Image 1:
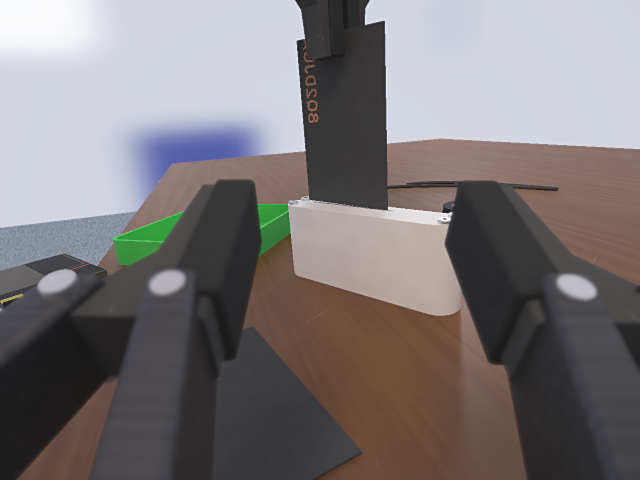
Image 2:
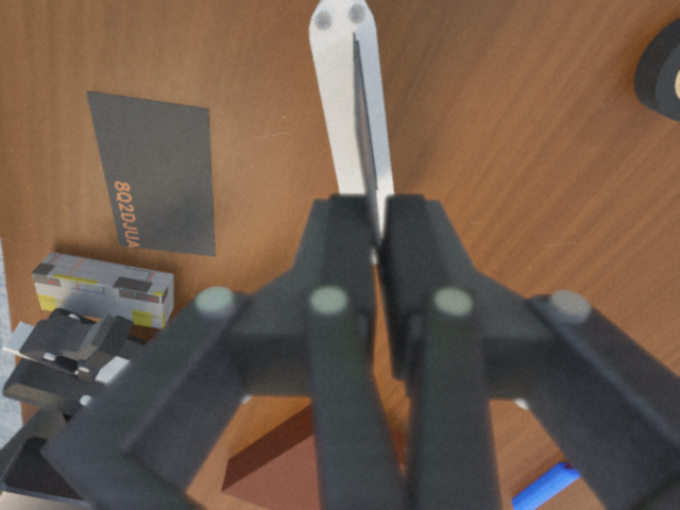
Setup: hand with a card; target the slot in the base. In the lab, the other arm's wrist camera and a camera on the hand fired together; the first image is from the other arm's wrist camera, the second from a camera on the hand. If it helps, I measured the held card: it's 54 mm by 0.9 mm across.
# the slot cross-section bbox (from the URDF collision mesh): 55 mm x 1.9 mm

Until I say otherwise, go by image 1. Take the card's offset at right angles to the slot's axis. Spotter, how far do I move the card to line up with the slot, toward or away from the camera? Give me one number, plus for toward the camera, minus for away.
+2 mm

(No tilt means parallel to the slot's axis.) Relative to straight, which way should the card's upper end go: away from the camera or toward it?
Its upper end should go away from the camera.

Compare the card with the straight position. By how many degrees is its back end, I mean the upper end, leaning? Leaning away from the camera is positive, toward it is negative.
-2°

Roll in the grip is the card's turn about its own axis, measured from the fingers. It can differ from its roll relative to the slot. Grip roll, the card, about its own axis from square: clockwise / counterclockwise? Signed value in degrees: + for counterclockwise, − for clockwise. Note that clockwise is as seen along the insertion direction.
10

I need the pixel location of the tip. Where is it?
(345, 204)

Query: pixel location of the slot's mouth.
(350, 206)

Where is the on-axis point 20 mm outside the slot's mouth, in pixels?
(348, 169)

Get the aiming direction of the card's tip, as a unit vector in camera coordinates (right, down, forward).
[0.07, 0.94, 0.32]

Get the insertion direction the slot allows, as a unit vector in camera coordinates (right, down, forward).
[0.07, 0.95, 0.30]

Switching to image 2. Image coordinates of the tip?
(365, 115)

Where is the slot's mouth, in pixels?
(367, 124)

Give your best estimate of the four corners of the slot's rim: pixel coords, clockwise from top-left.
(353, 42), (358, 41), (378, 189), (373, 190)

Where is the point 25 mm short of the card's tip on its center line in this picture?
(367, 142)

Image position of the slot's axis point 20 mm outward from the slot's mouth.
(370, 144)

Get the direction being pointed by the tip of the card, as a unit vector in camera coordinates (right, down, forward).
[0.02, -0.61, 0.79]

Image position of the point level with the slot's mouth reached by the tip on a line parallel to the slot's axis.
(365, 115)

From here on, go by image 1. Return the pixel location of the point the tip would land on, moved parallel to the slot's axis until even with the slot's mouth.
(345, 205)

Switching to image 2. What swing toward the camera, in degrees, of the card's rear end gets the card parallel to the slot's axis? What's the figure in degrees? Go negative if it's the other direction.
1
